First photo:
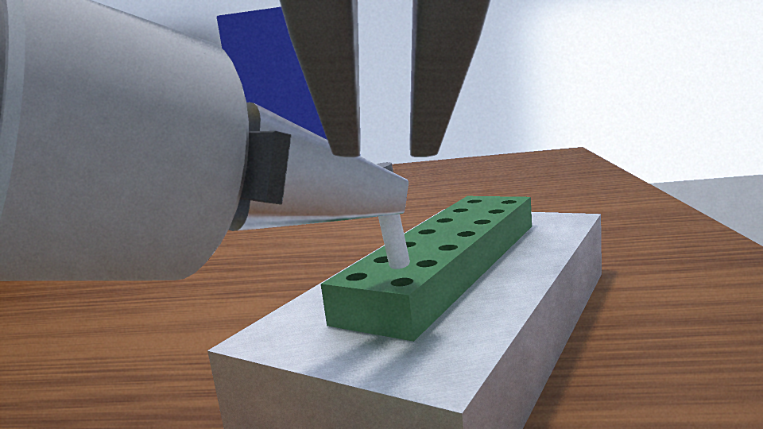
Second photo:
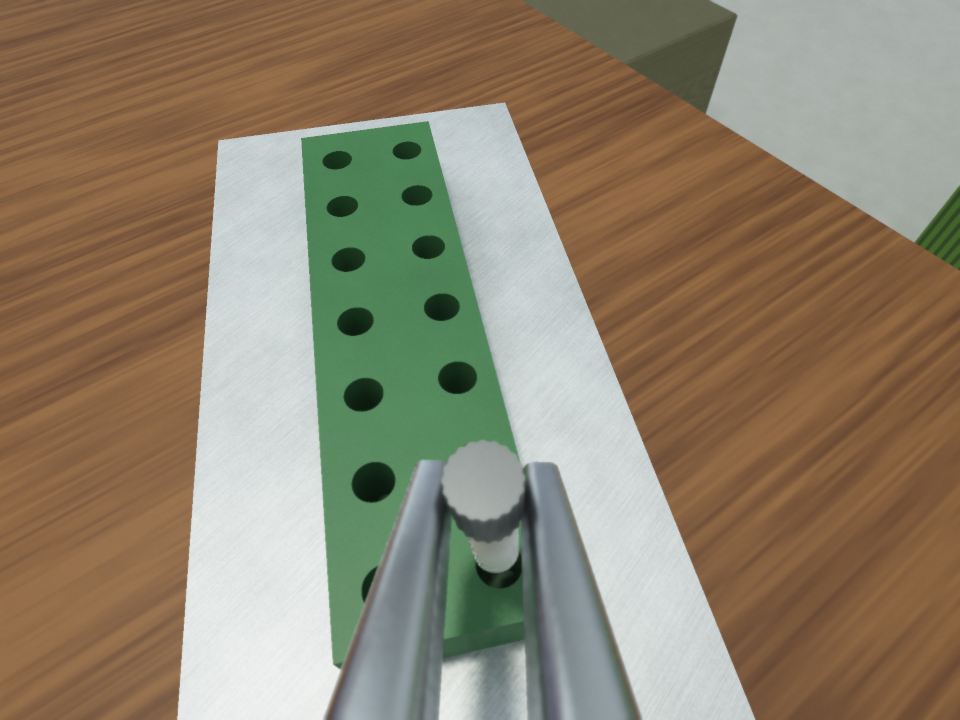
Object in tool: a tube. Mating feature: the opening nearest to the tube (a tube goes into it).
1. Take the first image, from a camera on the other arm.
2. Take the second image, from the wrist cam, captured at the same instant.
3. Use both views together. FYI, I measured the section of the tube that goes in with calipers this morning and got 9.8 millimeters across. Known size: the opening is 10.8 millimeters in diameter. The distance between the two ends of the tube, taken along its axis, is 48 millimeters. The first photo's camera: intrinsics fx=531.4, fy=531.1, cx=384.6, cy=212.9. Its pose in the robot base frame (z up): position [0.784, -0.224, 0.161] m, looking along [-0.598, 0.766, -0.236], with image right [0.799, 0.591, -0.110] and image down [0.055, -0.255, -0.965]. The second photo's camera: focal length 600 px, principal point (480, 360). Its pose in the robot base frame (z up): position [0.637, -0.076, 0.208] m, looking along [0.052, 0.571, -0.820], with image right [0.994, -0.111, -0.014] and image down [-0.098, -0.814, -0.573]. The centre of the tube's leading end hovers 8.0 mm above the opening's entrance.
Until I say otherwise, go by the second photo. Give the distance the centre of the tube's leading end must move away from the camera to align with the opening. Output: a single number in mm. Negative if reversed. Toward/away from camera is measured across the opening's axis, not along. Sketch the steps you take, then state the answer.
The second photo: tip at (495, 550), opening at (499, 563)
The first photo: tip at (399, 265), opening at (402, 282)
Let g be the gap along the axis, d the offset away from the second photo's camera, and s the offset to the right in the second photo
s ≈ -0.8 mm
In the second photo it looks 2.8 mm out along the axis: 0.28 g + 0.96 d + 0.01 s = 2.8
In the first photo it looks 7.8 mm out along the axis: 0.93 g + 0.25 d - 0.26 s = 7.8
Solving: g = 8.0 mm, d = 0.6 mm
So: -0.6
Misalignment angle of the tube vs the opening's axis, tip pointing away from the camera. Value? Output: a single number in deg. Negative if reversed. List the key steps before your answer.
If it were straight, the tube would be seen about 17° from end-on
It's seen about 12° from end-on
Its upper end leans 17 - 12 = 5° closer to the camera, so its tip points farther from the camera
So: 5
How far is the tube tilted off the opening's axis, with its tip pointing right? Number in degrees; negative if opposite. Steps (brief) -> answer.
Tip at (495, 550)
30 mm back along its center line: (489, 512)
If it were straight, that would be at (497, 496)
The difference has a component of 7.6 px left
At about 5.77 px/mm, that's 7.6 / 5.77 = 1.3 mm
Its upper end leans asin(1.3 / 30) = 2° that way, so its tip points right
So: 2
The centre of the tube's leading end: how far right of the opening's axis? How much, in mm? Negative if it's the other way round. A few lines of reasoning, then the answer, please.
Tip at (495, 550), opening at (499, 563)
Gap along the axis ≈ 8.0 mm
Pushed straight in, it lands at (495, 561)
Its miss has a component of 3.6 px left
Scale that way ≈ 4.42 px/mm
Offset = 3.6 / 4.42 = 0.8 mm
So: -0.8
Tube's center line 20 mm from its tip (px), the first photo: (391, 224)
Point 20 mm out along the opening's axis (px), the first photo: (397, 241)
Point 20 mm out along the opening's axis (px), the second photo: (500, 534)
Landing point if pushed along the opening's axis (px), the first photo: (401, 281)
